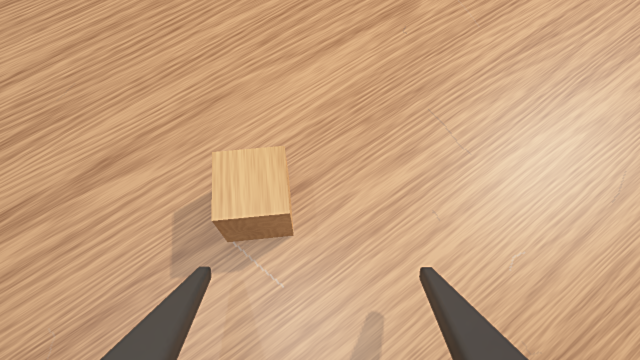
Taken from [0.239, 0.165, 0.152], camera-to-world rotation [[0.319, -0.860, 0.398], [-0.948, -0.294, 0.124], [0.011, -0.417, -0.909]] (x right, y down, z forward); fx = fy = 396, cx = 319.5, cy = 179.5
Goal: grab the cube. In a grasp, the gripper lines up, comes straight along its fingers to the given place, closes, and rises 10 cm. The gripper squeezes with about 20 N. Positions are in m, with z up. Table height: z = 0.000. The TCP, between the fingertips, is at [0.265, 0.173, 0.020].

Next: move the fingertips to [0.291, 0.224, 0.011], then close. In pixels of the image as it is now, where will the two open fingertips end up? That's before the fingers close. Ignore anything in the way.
[125, 170] and [301, 170]

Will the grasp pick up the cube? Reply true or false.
true

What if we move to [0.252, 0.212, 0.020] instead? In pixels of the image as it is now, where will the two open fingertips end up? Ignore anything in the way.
[87, 271] and [296, 271]

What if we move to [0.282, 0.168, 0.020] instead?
[245, 229] and [444, 229]
